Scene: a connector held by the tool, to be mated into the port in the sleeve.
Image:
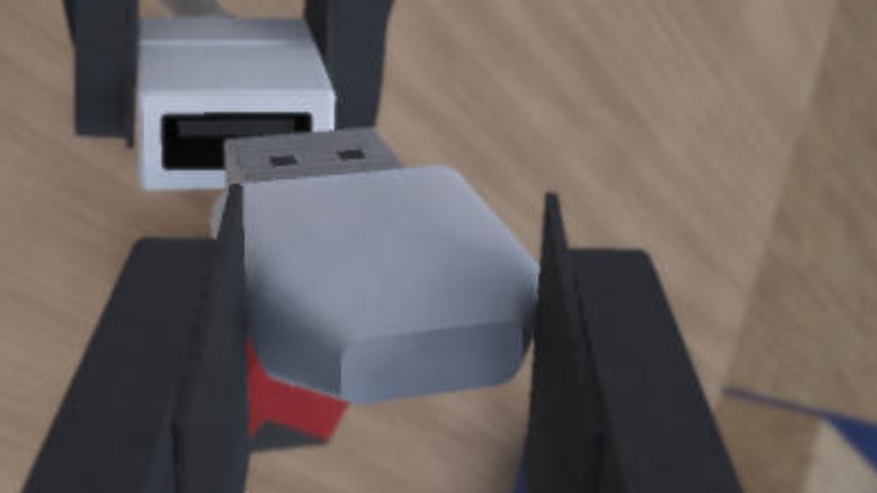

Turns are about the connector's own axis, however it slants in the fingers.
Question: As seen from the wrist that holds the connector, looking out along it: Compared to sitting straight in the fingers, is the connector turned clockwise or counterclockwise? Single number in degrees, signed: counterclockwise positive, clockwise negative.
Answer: 0
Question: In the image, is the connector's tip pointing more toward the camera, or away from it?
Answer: Away
